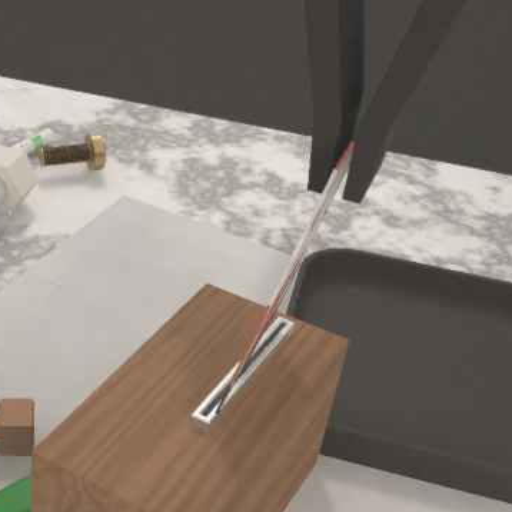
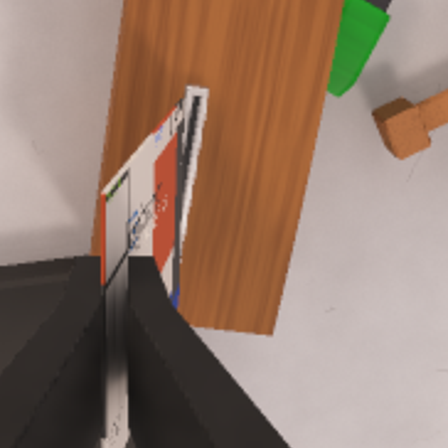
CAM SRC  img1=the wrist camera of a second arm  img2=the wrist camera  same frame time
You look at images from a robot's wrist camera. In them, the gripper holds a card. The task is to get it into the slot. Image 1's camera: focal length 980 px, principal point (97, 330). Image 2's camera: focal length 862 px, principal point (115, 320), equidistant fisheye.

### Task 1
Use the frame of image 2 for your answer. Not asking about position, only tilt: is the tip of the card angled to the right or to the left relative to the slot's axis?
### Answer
right
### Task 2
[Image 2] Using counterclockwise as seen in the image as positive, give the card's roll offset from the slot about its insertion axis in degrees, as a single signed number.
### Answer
7.6
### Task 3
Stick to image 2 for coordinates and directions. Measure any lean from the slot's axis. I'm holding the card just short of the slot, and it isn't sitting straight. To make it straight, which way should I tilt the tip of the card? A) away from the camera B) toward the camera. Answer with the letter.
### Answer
B
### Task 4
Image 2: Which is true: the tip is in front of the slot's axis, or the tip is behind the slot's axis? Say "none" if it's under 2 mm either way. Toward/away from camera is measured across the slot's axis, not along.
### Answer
none
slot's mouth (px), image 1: (246, 365)
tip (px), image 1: (247, 359)
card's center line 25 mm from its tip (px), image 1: (276, 300)
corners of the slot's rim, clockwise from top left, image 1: (280, 321), (285, 323), (207, 414), (201, 411)
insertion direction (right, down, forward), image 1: [-0.05, 0.79, 0.61]
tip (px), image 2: (180, 204)
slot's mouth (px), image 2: (179, 201)
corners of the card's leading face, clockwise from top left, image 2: (181, 103), (184, 103), (179, 298), (175, 297)
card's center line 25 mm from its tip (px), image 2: (164, 235)
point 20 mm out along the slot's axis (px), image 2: (185, 228)
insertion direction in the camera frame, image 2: [0.00, -0.44, 0.90]
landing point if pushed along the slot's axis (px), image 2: (179, 201)
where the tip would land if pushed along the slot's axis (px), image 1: (246, 365)
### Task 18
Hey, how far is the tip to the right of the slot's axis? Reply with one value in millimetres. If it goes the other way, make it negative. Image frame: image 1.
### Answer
0
